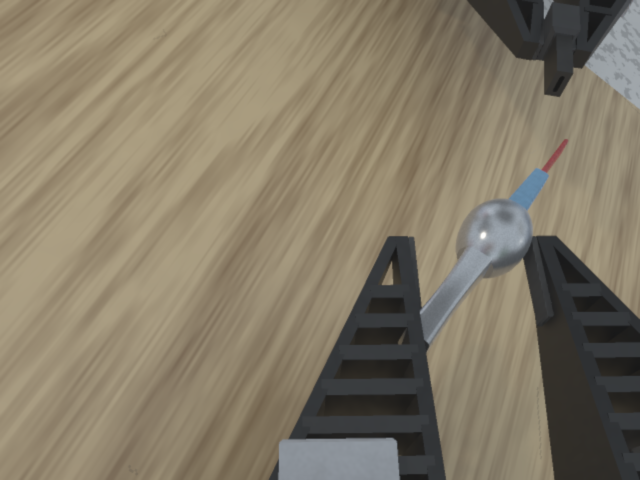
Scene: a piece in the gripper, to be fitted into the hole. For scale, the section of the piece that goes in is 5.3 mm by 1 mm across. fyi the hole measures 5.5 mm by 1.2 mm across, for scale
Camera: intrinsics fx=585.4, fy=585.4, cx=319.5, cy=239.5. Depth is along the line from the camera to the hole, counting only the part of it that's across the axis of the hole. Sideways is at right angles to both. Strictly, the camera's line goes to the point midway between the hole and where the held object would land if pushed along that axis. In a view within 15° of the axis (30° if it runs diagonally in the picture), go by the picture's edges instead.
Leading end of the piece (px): (562, 146)
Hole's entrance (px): (558, 84)
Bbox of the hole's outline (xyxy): [551, 75, 565, 92]
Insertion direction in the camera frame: [0.18, -0.85, 0.49]
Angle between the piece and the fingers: 40°
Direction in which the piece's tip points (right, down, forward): [0.62, -0.66, 0.42]
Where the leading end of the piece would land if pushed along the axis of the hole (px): (560, 76)

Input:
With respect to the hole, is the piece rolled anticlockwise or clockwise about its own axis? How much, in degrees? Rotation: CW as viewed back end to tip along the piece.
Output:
2° anticlockwise

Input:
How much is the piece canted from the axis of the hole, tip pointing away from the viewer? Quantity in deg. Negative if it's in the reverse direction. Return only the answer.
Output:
13

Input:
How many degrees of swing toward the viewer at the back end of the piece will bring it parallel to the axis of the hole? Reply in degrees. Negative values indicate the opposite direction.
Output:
-13

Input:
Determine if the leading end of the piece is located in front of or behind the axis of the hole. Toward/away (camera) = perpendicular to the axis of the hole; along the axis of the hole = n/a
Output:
In front

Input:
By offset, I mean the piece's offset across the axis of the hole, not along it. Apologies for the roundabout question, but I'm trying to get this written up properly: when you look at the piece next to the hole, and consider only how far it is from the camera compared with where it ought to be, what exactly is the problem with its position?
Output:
It's too close to the camera

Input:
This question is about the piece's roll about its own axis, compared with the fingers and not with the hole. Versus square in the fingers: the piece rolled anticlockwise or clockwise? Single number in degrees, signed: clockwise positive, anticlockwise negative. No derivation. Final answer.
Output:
0

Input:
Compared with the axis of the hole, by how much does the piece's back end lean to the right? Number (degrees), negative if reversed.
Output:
-25

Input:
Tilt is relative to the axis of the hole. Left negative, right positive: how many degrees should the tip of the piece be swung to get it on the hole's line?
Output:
-25°
